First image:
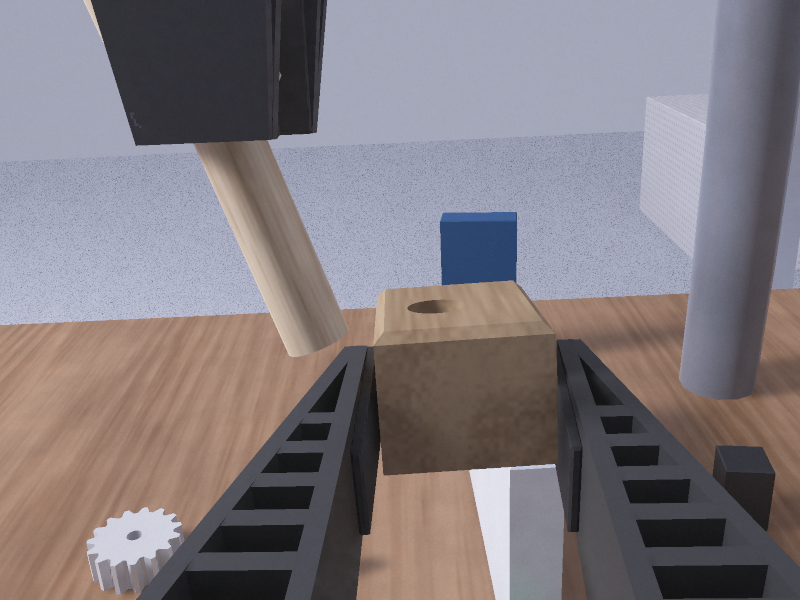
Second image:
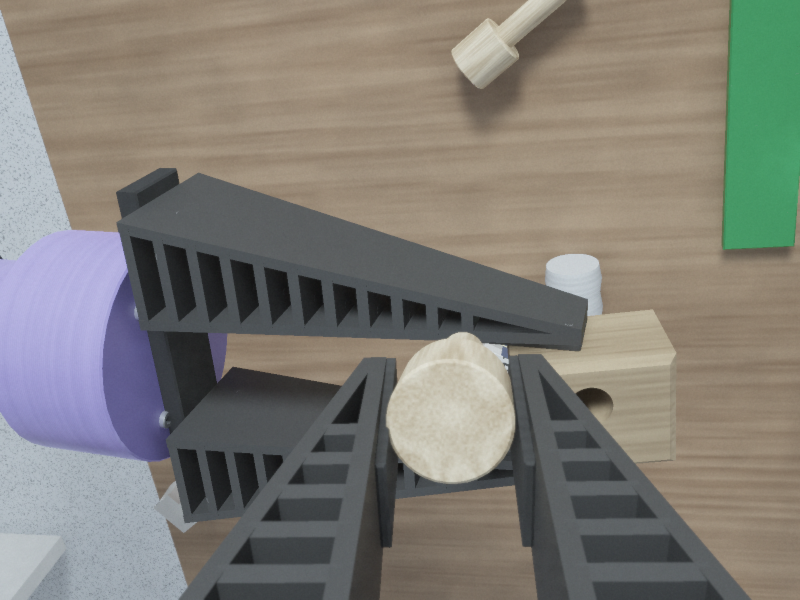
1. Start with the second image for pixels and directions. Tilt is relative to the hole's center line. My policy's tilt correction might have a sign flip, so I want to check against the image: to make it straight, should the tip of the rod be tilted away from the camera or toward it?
The tip should be tilted toward the camera.

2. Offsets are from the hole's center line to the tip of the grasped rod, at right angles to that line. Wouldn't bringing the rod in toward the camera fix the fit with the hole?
No

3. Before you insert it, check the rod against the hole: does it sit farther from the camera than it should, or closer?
Closer

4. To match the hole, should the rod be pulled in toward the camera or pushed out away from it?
Pushed out

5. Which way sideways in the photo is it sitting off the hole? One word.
left

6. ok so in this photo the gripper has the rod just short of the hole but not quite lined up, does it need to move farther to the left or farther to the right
farther to the right
